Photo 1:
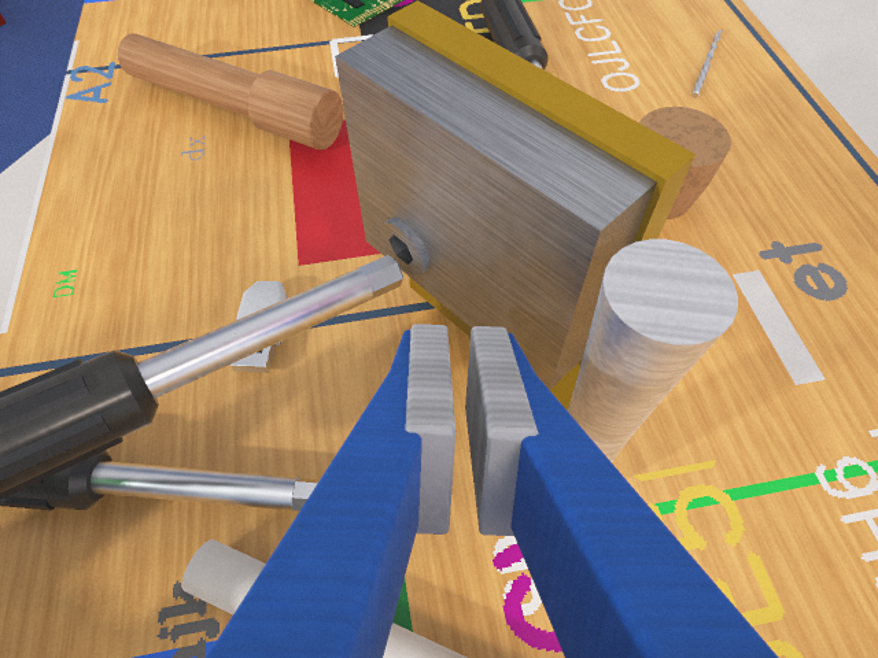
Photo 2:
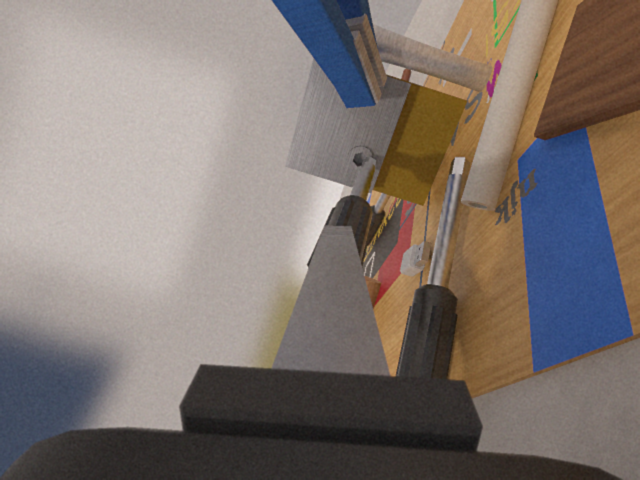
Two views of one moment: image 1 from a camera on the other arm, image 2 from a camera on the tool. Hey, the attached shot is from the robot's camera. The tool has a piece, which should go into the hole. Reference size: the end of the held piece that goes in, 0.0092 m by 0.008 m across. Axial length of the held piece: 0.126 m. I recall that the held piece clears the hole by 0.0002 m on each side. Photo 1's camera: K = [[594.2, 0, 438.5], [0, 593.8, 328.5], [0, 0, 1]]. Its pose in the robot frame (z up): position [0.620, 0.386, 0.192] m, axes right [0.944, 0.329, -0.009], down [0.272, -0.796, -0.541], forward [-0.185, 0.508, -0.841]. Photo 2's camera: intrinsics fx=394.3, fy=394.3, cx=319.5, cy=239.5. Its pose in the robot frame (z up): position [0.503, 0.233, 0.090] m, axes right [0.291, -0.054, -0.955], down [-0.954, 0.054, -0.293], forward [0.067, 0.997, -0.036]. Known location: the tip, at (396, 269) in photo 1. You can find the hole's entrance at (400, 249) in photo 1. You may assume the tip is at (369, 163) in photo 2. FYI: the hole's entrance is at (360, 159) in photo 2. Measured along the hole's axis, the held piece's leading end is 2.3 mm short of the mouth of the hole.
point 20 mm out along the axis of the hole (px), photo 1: (342, 292)
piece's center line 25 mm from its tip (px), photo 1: (312, 307)
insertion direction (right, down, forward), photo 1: [0.71, -0.59, 0.37]
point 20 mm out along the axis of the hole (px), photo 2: (360, 165)
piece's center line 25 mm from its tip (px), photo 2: (364, 177)
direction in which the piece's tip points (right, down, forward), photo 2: [0.22, -0.51, 0.83]
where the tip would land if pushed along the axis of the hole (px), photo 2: (369, 162)
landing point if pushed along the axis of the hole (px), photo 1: (402, 265)
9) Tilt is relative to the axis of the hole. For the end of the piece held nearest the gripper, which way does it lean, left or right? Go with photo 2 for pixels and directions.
left
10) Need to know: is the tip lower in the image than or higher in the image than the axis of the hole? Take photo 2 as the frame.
lower
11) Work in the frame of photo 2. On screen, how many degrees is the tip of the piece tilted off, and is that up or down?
9°, up
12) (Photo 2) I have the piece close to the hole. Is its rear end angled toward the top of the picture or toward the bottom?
Bottom
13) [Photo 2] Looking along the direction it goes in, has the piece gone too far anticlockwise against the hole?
Yes
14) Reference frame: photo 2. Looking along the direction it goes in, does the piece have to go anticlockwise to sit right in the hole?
No
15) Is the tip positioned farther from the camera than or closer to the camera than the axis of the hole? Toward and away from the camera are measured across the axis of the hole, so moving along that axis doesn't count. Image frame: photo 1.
farther
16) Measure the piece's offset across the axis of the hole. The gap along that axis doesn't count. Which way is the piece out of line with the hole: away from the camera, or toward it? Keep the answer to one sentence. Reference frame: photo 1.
It is out of line away from the camera.
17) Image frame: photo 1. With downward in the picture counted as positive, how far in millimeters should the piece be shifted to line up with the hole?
-4 mm
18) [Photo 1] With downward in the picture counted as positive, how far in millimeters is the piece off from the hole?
+4 mm
